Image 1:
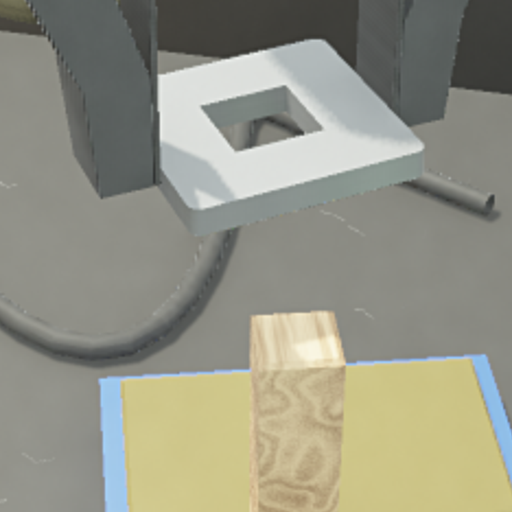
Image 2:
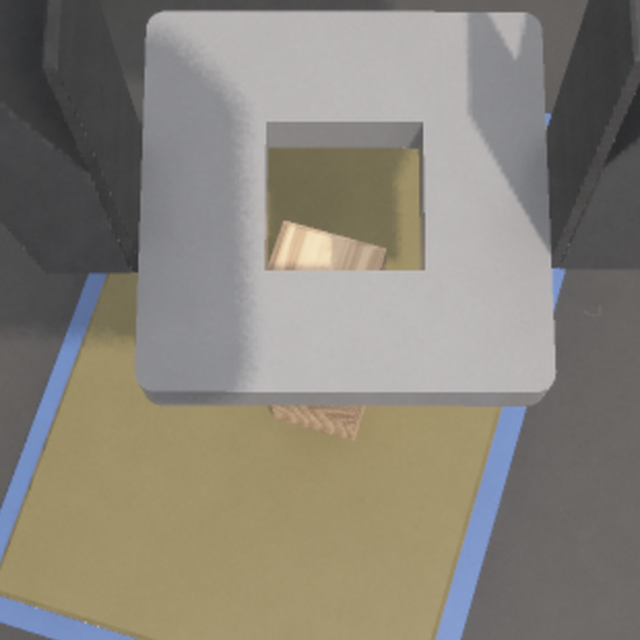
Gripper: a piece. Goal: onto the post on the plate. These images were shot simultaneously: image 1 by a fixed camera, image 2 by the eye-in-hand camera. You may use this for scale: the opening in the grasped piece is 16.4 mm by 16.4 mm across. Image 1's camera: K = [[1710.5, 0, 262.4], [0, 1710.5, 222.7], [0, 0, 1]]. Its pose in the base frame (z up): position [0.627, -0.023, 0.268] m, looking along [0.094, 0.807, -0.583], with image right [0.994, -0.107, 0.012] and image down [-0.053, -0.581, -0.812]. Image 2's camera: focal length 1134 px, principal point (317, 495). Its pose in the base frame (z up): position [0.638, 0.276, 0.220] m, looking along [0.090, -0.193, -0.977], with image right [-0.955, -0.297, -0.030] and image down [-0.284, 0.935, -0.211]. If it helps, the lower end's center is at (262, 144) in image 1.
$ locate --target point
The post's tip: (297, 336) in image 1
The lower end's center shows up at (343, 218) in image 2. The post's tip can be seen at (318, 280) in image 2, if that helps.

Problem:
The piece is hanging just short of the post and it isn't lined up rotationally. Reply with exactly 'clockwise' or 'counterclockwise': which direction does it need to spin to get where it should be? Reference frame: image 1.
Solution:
clockwise
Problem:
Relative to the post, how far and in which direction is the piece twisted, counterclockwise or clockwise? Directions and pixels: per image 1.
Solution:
It's twisted 17° counterclockwise.
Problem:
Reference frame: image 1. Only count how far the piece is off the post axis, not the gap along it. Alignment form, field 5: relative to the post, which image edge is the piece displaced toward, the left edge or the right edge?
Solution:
Left edge
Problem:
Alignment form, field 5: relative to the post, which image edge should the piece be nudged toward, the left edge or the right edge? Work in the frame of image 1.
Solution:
Right edge
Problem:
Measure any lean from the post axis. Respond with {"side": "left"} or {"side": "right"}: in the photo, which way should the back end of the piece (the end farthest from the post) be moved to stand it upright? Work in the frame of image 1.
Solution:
{"side": "right"}
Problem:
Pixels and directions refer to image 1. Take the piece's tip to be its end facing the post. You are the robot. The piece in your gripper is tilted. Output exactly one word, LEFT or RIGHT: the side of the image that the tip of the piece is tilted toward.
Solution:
RIGHT
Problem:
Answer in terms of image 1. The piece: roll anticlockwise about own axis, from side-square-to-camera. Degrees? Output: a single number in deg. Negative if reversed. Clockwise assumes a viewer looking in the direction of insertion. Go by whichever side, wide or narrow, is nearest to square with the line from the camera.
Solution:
+22
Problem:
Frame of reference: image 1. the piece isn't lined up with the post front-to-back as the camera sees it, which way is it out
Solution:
back, away from the camera
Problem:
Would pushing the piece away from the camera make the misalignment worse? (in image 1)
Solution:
Yes
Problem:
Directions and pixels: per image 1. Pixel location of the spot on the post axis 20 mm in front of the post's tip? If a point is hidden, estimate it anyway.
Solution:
(300, 248)
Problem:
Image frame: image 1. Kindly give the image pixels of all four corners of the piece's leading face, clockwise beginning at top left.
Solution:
(106, 114), (321, 63), (427, 176), (193, 240)
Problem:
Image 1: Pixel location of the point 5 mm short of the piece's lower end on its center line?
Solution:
(261, 120)
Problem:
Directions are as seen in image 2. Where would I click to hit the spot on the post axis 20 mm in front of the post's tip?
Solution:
(313, 216)
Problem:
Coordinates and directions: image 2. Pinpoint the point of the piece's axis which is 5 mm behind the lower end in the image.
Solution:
(344, 197)
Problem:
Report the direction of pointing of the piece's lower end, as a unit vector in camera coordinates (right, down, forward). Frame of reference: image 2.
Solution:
[0.00, 0.19, 0.98]
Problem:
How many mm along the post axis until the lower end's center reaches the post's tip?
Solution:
37.3 mm
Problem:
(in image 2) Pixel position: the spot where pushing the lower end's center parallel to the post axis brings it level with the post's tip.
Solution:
(345, 338)
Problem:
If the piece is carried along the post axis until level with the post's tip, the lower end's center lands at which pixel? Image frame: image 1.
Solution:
(259, 313)
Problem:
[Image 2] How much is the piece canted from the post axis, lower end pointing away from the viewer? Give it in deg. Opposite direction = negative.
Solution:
+1
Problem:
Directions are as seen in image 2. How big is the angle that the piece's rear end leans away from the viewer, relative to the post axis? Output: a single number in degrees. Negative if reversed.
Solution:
-1
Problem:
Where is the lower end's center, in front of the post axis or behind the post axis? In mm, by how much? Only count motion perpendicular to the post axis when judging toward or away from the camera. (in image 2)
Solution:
8.9 mm in front
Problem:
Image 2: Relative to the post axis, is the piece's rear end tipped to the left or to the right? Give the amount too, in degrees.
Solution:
2° right
